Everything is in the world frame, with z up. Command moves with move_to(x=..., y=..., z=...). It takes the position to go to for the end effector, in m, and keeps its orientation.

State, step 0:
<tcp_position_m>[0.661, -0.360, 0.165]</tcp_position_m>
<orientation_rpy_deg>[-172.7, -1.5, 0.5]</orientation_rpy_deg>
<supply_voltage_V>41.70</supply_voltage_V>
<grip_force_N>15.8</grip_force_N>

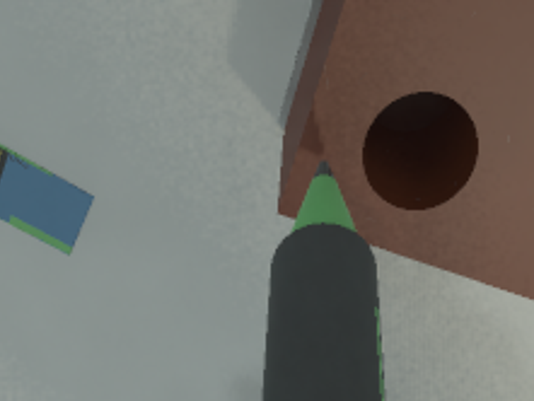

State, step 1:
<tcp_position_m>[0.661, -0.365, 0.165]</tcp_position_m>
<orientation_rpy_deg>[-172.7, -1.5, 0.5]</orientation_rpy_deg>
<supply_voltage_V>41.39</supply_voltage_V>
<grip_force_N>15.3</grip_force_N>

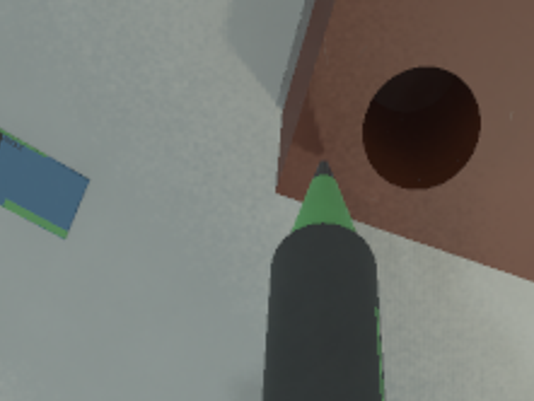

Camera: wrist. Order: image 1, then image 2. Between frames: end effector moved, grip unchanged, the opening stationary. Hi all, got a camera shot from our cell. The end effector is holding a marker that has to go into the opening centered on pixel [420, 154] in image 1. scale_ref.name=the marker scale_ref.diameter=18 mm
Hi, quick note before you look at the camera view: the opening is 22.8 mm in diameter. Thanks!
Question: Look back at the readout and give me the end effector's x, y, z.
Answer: [0.661, -0.365, 0.165]
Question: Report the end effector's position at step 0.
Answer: [0.661, -0.360, 0.165]
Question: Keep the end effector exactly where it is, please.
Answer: move_to(x=0.661, y=-0.365, z=0.165)
